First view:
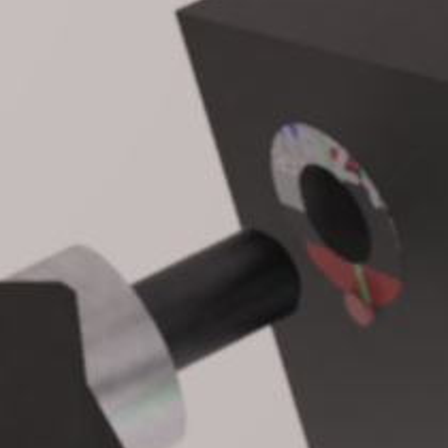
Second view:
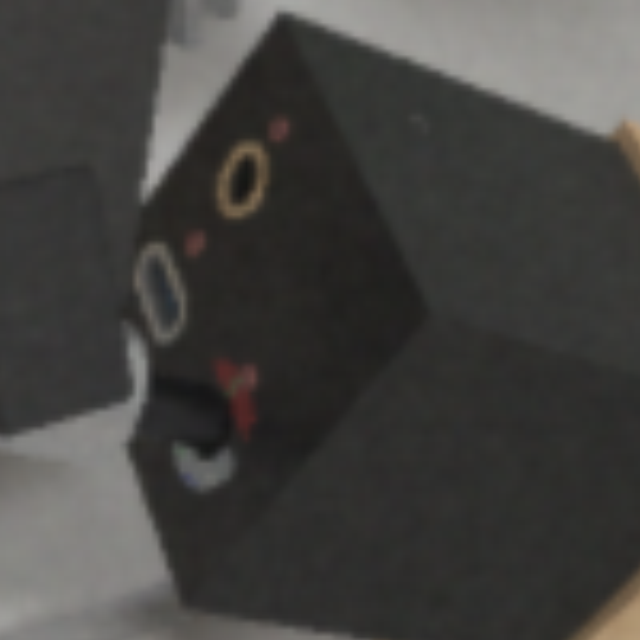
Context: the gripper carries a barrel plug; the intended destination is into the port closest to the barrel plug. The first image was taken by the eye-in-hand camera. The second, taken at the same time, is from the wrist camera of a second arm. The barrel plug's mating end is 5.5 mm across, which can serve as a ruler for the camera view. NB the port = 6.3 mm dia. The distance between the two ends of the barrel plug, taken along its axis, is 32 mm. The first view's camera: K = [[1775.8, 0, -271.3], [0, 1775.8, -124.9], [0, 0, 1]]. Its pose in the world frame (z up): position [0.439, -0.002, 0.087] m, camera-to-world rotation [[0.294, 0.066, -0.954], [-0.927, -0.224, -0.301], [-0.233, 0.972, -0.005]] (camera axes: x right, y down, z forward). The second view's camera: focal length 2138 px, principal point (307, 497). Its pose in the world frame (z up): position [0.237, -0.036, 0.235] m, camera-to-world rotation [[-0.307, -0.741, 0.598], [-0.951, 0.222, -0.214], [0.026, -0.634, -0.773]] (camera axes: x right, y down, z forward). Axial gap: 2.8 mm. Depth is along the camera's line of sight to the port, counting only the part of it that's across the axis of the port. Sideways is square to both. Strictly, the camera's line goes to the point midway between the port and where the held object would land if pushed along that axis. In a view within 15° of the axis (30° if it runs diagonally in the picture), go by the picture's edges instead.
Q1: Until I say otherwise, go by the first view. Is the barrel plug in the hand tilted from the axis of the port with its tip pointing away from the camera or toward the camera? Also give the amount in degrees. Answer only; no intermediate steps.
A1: 0°
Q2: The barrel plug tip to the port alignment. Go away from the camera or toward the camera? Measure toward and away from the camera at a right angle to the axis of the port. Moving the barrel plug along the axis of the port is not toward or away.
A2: toward
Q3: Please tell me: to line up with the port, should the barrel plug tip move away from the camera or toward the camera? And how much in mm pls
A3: 3.8 mm toward
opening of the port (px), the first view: (334, 213)
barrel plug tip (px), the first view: (279, 264)
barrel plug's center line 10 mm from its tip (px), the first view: (136, 336)
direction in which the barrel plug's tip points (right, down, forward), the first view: [0.90, -0.36, 0.25]
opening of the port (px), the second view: (212, 424)
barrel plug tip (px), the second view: (212, 419)
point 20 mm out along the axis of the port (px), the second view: (10, 377)
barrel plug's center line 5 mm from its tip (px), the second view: (163, 407)
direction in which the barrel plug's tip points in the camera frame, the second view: [0.78, 0.17, 0.61]
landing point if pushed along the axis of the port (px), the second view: (239, 426)
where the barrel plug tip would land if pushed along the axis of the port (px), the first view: (318, 245)
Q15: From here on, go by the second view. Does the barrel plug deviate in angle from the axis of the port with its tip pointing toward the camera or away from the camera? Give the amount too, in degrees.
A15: 0°
